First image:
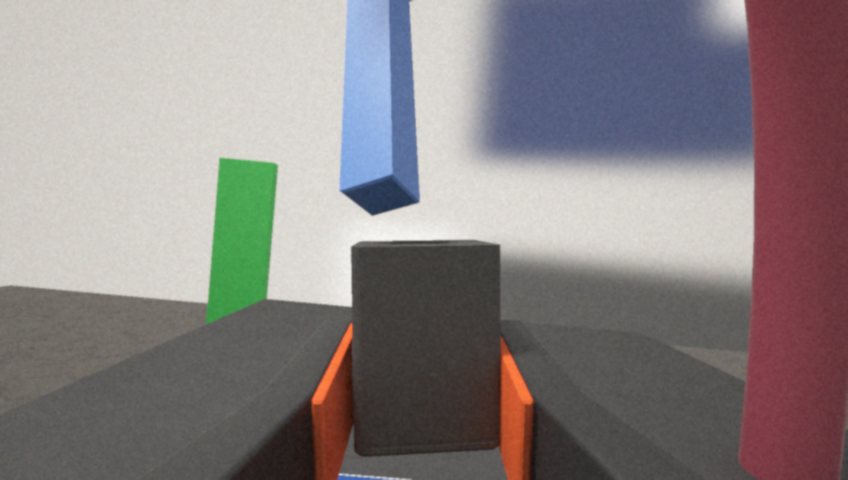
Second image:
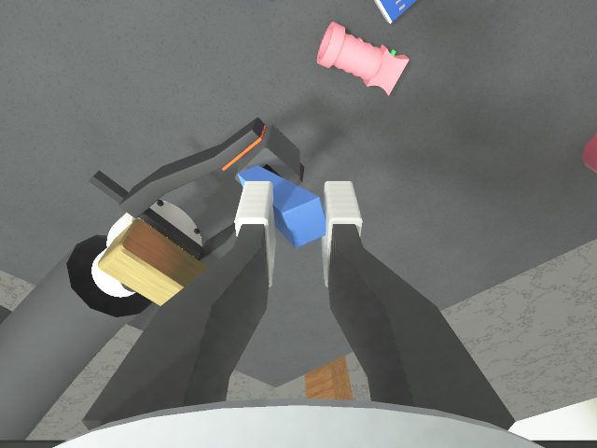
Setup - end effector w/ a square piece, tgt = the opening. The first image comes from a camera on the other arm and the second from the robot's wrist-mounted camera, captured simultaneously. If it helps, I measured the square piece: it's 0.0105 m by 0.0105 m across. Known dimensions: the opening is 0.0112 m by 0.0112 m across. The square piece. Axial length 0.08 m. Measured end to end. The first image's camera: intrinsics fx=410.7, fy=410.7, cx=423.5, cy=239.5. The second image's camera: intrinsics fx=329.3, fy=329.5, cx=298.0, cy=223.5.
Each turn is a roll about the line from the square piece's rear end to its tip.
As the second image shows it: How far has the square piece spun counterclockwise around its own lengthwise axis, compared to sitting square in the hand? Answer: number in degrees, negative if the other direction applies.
19

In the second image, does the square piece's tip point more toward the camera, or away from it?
Away
